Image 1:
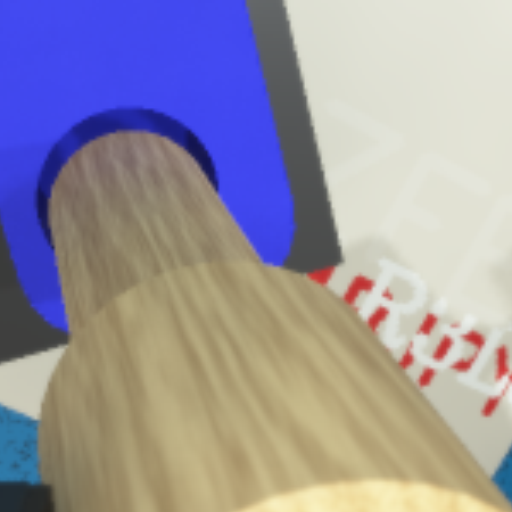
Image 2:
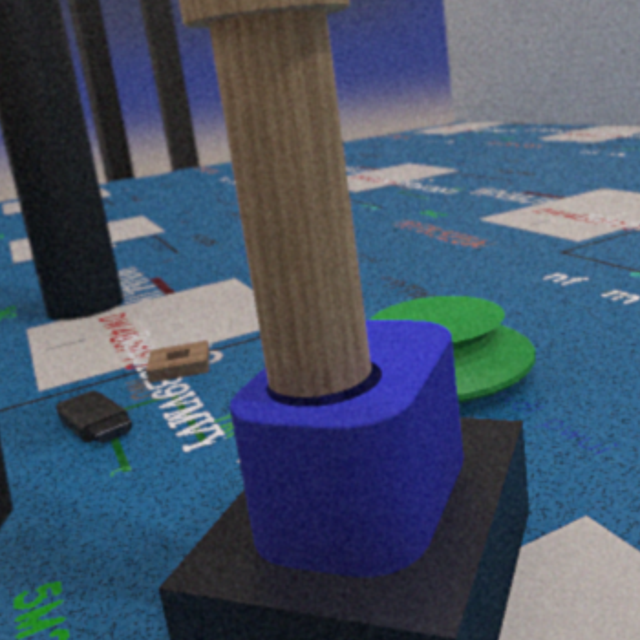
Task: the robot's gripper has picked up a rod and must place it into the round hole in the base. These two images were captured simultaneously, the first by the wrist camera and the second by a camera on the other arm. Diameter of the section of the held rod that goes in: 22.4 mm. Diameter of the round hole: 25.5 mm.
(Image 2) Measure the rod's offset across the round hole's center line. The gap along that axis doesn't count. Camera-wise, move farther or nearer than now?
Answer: Farther
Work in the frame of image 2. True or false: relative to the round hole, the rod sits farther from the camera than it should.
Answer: False
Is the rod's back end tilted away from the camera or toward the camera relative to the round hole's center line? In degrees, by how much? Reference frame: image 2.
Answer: 0°
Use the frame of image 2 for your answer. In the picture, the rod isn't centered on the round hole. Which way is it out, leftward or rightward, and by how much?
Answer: Leftward, 1 mm
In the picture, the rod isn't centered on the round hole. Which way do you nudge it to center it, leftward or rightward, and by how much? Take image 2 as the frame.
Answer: Rightward, 1 mm
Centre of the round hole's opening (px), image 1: (128, 198)
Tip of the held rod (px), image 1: (130, 210)
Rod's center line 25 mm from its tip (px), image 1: (152, 265)
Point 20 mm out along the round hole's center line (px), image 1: (144, 239)
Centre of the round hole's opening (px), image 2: (324, 379)
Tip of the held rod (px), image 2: (319, 373)
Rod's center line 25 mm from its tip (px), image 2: (303, 262)
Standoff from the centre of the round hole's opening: 2 mm
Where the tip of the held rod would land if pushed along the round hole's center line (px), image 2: (321, 382)
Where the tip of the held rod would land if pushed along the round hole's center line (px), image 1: (128, 206)
